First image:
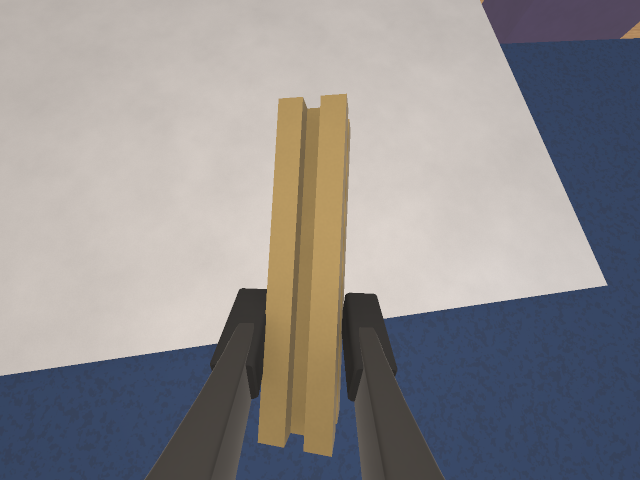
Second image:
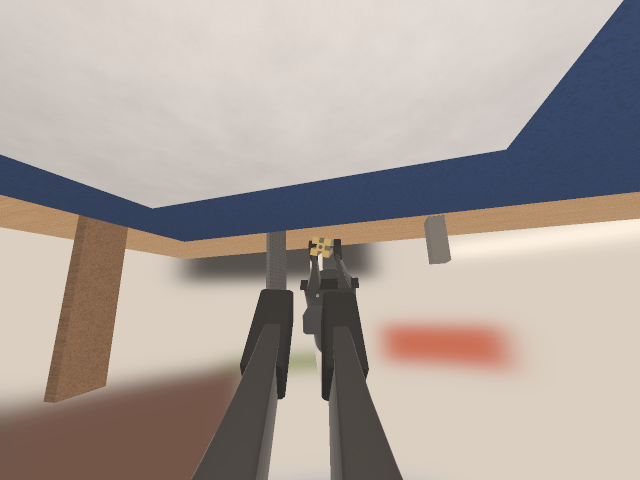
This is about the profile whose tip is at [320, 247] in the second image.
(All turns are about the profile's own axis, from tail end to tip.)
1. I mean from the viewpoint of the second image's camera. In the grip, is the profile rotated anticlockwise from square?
no

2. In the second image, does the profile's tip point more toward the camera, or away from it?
toward
